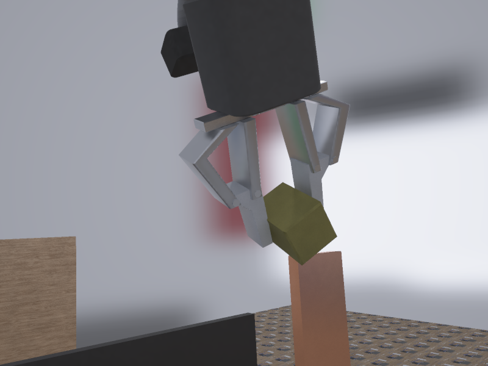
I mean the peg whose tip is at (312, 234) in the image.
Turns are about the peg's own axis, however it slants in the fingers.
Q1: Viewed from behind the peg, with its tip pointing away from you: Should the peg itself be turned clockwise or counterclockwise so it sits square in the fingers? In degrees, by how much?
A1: counterclockwise, 16°
